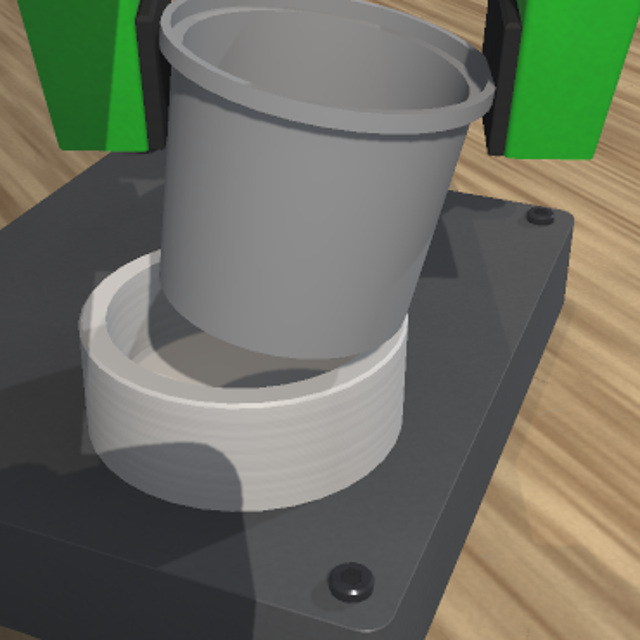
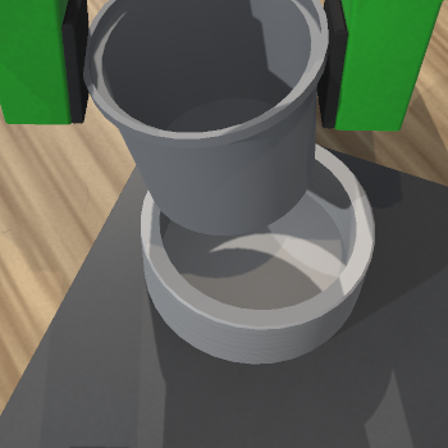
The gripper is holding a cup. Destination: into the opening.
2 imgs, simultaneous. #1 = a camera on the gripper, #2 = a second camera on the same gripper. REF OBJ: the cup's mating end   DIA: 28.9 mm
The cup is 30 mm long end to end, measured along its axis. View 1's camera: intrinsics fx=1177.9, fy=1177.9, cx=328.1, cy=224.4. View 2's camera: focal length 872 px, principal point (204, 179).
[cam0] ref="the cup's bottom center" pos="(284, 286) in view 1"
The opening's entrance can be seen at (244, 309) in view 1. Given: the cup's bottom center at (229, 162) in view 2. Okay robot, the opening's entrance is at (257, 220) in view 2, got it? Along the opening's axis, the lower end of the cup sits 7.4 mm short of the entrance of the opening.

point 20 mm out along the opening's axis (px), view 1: (242, 161)
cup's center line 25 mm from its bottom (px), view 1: (322, 86)
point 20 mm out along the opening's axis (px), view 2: (266, 152)
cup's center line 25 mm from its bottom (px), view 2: (207, 63)
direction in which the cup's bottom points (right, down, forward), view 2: [0.15, 0.57, 0.81]
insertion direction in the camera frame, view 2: [-0.01, 0.56, 0.83]
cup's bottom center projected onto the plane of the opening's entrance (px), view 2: (227, 186)
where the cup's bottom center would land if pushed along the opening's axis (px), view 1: (284, 340)
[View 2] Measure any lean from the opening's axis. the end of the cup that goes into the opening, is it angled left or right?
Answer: right
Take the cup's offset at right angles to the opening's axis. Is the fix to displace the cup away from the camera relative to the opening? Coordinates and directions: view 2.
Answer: No
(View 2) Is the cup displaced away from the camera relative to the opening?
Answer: Yes
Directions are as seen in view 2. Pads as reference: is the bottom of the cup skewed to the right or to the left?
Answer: right
